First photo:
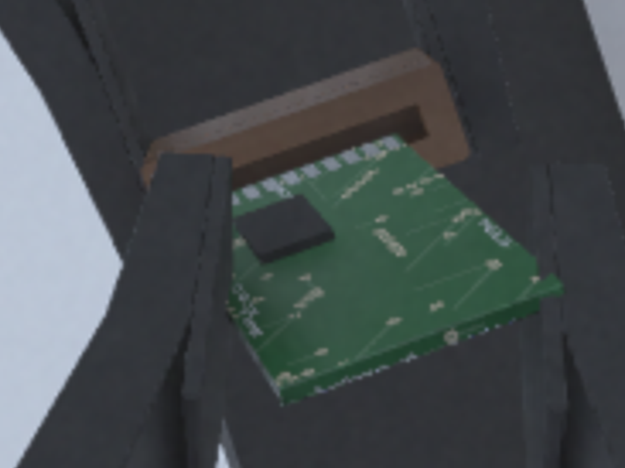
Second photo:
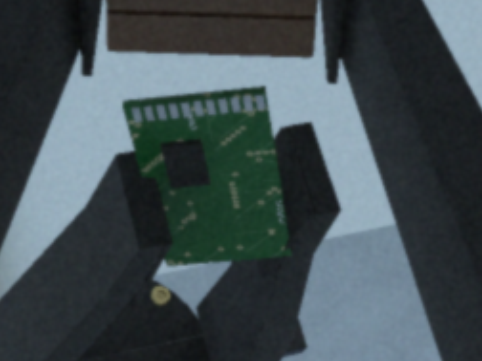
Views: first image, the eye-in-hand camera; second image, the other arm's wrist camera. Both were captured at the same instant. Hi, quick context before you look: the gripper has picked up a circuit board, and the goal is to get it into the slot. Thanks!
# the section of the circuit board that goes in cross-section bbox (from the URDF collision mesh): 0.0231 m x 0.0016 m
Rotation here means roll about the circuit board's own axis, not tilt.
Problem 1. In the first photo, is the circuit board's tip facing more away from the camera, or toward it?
Away
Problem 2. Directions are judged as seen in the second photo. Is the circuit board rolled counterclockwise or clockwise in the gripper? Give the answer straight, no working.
Clockwise
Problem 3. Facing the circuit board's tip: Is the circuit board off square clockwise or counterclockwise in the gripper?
Clockwise
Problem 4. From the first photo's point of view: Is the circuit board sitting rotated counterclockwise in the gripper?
Yes
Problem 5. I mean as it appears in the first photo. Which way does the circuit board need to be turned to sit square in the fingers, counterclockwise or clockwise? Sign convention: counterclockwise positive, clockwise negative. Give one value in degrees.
-17
